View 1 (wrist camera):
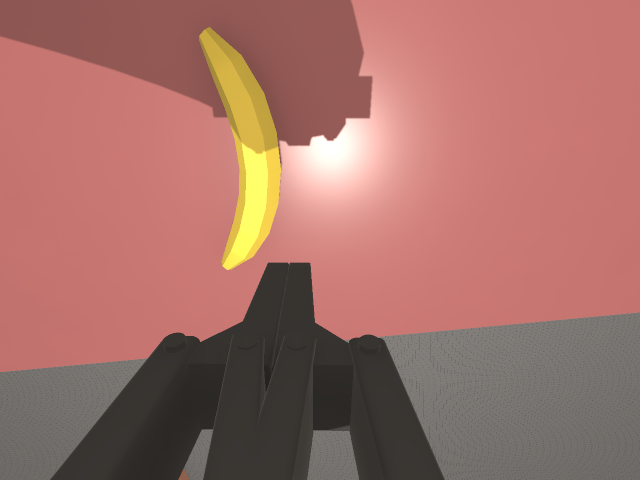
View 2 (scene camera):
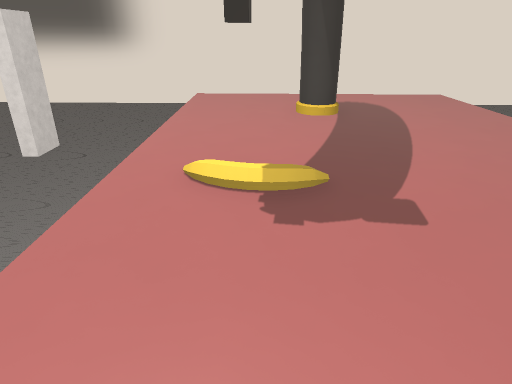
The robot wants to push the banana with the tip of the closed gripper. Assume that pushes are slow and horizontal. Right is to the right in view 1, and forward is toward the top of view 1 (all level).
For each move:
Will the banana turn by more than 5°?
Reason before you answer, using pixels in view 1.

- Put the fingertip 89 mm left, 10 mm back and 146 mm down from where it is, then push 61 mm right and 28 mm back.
Center of mass: (249, 168)
Path: (181, 187) to (269, 225)
Looking along the push, its line passes 34 mm right of the center of mass.
Pushing on the right turns it counterclockwise.
Answer: Yes
